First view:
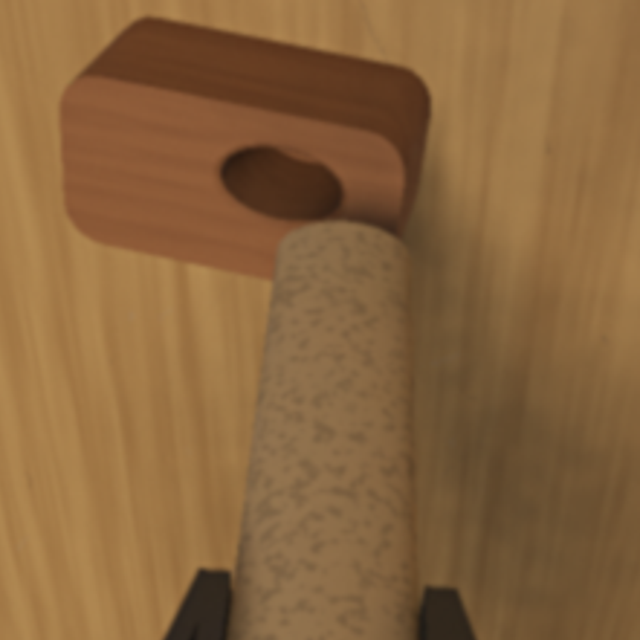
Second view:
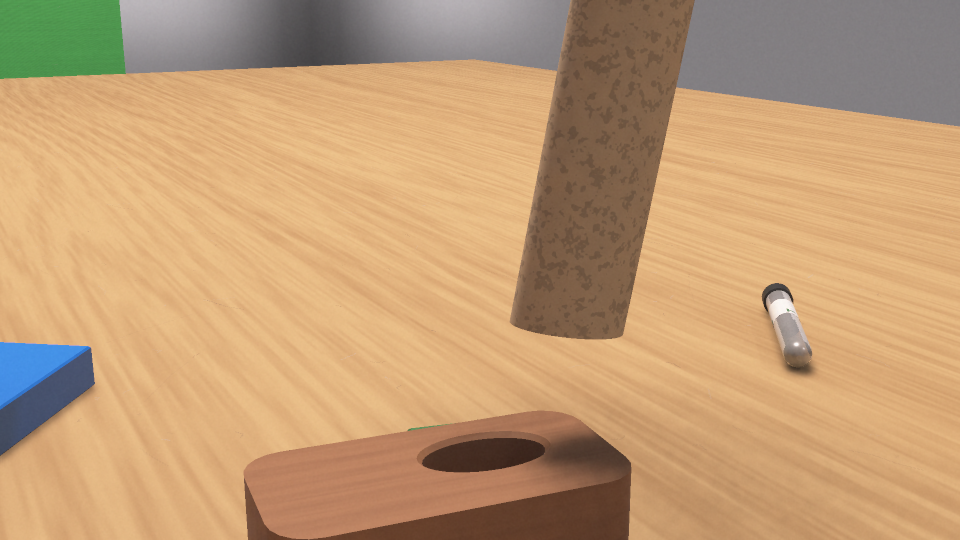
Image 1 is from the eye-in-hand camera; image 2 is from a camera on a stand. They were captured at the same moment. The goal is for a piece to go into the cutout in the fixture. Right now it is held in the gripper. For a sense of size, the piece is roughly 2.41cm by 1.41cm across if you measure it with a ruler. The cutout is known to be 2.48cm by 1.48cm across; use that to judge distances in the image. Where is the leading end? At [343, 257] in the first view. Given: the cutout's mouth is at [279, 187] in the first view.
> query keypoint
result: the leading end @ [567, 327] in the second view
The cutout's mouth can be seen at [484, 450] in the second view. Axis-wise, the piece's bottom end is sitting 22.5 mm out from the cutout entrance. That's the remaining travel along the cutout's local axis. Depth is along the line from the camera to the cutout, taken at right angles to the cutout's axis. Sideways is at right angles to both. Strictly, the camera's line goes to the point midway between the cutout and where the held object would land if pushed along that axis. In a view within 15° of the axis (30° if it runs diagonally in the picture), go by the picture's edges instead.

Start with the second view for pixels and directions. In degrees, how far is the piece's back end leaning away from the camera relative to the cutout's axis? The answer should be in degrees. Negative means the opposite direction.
3
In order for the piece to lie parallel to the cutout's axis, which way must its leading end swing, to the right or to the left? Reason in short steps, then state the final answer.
Leading end at [567, 327]
50 mm back along its center line: [619, 67]
If it were straight, that would be at [572, 63]
The difference has a component of 48.1 px to the right
At about 5.54 px/mm, that's 48.1 / 5.54 = 8.7 mm
Its back end leans asin(8.7 / 50) = 10° that way, so its leading end points to the left
Final answer: right
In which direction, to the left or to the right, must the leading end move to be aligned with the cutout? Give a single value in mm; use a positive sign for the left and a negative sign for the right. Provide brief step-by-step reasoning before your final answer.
Leading end at [567, 327], cutout at [484, 450]
Gap along the axis ≈ 22.5 mm
Pushed straight in, it lands at [564, 435]
Its miss has a component of 80.2 px to the right
Scale that way ≈ 5.14 px/mm
Offset = 80.2 / 5.14 = 15.6 mm
Final answer: 15.6
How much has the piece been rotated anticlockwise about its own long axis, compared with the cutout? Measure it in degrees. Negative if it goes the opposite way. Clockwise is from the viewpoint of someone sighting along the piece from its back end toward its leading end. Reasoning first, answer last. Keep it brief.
Across its leading end, its midline runs from [512, 324] to [619, 330]
Matched to the cutout, that would run from [511, 324] to [620, 330]
So it's rolled about 2° anticlockwise
Final answer: 2
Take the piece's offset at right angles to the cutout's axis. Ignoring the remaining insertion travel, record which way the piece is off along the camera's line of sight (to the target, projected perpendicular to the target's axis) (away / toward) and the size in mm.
Away, 7.9 mm
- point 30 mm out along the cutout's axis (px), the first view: [238, 261]
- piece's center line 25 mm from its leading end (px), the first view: [339, 337]
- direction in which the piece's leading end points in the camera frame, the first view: [0.03, -0.70, 0.71]
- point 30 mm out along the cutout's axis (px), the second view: [484, 301]
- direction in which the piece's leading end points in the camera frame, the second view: [-0.18, 0.96, 0.21]
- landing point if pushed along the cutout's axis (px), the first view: [367, 202]
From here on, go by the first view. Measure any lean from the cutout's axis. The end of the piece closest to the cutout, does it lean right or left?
It leans left.
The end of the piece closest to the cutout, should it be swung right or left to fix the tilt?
It should be swung right.
